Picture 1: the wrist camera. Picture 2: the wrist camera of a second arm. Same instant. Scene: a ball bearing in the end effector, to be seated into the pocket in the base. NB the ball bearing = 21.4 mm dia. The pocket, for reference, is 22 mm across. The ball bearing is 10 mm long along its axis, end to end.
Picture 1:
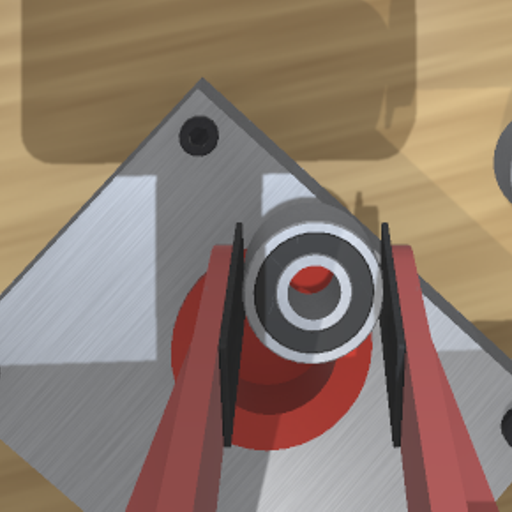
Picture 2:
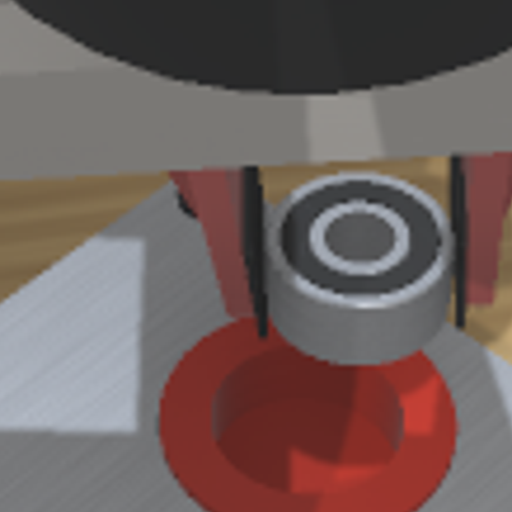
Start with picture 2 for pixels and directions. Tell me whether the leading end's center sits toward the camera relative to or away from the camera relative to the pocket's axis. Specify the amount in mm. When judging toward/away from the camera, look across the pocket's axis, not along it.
away, 15.0 mm

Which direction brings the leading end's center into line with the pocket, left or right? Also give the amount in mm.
left, 4.7 mm
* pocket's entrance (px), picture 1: x=272, y=348
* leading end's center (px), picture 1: x=309, y=268
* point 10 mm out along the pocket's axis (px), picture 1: x=275, y=379
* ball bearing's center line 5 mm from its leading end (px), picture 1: x=311, y=280
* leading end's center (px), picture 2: x=357, y=295
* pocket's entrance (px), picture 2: x=307, y=417
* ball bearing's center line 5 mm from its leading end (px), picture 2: x=358, y=265
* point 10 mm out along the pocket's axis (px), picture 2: x=310, y=358
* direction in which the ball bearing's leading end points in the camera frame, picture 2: [0.04, 0.68, 0.73]
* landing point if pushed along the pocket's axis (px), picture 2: x=355, y=322
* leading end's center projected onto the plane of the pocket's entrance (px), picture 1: x=307, y=258
